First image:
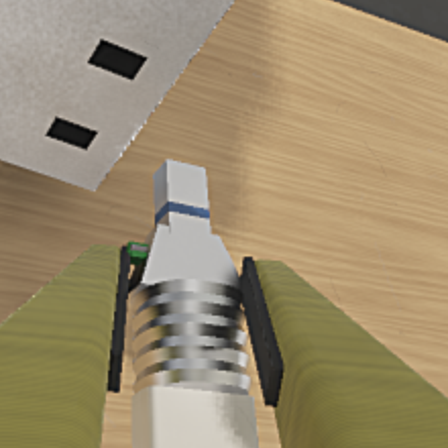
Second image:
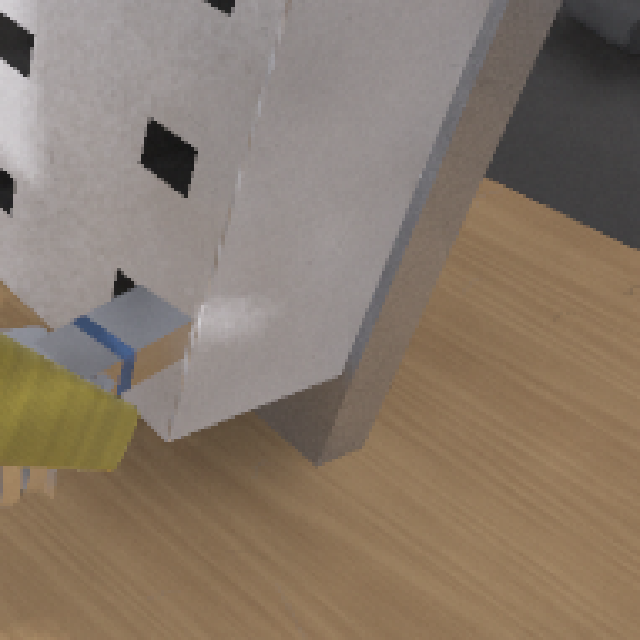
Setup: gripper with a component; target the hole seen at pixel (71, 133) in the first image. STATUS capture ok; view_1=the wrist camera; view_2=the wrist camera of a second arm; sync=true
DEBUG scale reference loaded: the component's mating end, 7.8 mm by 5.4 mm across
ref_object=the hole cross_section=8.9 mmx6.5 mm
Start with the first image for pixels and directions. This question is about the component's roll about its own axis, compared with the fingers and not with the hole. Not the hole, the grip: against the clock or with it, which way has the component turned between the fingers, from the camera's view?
with
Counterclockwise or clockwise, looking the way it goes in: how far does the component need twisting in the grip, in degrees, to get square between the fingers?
counterclockwise, 21.4 degrees
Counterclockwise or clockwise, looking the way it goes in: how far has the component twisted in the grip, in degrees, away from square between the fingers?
clockwise, 21.4 degrees
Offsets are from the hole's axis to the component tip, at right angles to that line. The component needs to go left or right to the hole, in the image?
Left
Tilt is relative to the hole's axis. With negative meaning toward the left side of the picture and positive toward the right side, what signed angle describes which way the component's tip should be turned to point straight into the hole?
+6.7°
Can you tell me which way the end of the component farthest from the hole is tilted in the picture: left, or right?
Right
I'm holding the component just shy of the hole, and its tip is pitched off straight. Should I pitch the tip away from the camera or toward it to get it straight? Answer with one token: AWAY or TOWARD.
AWAY
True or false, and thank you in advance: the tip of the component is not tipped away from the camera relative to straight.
True
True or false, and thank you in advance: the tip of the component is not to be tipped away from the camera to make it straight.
False
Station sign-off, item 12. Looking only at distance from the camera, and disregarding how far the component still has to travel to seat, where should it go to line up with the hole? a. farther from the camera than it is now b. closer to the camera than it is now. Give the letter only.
a
